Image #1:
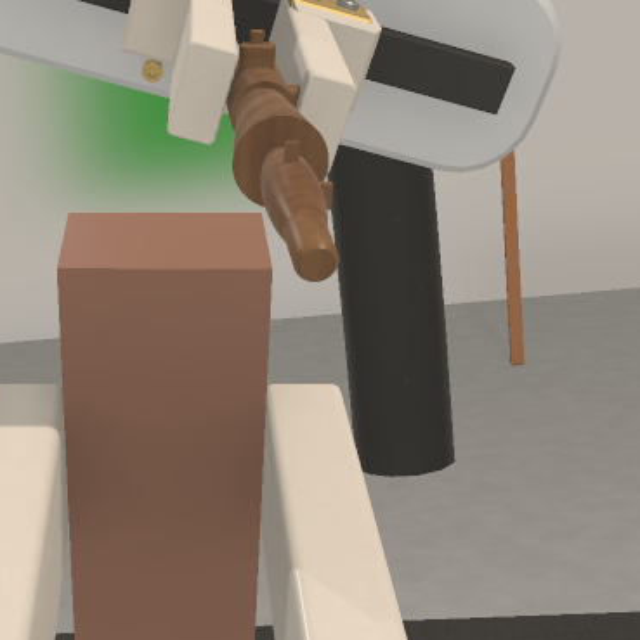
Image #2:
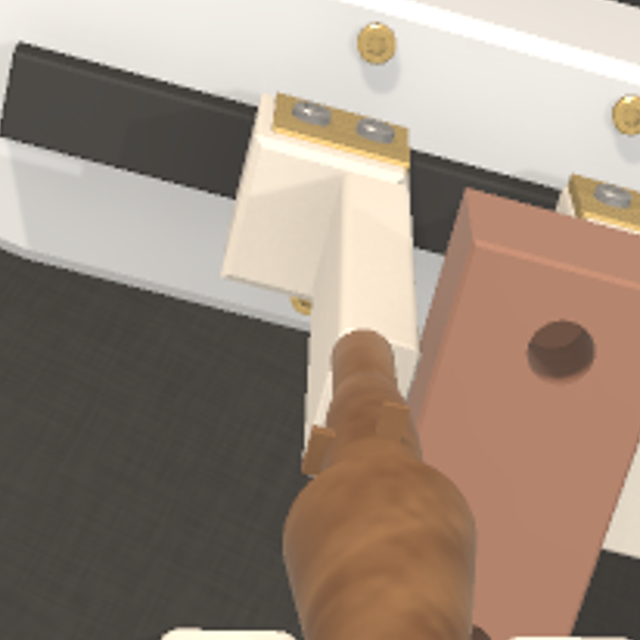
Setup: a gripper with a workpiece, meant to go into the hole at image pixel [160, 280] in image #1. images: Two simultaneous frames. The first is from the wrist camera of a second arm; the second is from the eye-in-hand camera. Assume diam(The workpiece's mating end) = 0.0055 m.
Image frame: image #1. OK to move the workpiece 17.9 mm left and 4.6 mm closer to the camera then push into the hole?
Yes. It's already straight, so go ahead.
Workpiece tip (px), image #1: (317, 265)
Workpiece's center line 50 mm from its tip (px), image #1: (271, 137)
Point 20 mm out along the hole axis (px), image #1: (161, 217)
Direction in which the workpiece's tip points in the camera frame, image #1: [0.03, 0.50, -0.87]
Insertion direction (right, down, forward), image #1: [0.00, 0.49, -0.87]
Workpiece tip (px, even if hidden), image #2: (362, 354)
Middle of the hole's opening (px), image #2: (561, 353)
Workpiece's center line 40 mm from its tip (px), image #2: (381, 557)
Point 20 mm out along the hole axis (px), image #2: (580, 439)
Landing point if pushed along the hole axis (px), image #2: (362, 319)
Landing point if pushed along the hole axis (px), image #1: (325, 294)

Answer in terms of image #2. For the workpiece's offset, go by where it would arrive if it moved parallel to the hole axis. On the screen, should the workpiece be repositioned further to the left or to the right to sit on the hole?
It should be repositioned further to the right.
